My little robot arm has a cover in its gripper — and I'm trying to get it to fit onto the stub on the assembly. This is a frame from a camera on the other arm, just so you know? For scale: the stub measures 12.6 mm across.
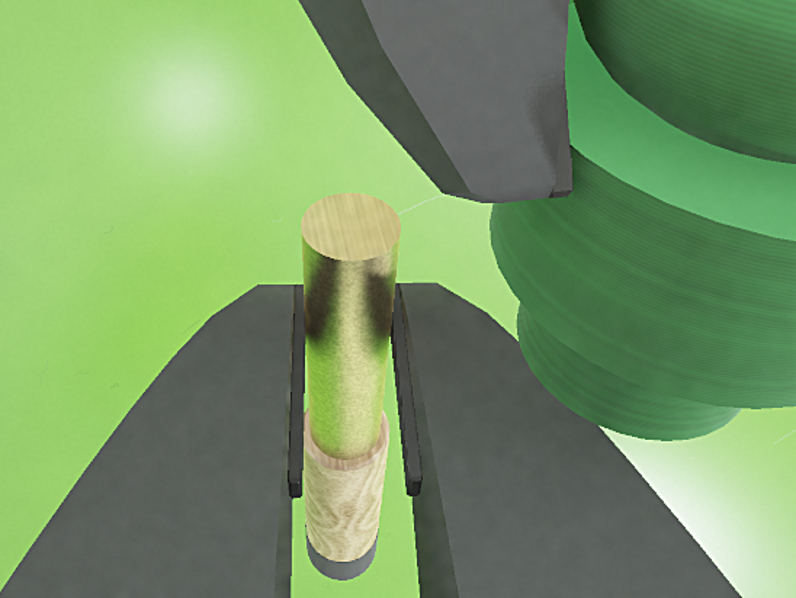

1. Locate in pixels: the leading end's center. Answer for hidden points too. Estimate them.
[628, 341]
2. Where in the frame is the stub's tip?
[350, 225]
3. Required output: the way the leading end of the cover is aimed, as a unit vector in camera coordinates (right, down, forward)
[0.02, 0.70, 0.72]
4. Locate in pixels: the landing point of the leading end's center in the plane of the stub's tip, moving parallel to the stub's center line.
[626, 345]
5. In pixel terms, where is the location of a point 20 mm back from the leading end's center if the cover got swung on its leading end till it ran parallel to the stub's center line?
[705, 195]
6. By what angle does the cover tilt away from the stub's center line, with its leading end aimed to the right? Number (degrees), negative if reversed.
1
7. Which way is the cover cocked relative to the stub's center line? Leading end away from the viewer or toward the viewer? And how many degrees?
away, 1 degree
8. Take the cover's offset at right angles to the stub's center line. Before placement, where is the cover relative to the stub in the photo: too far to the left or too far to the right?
It's too far to the right.
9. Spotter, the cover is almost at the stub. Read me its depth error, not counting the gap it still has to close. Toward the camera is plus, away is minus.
+8.9 mm
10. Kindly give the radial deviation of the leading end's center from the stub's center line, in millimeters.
34.4 mm
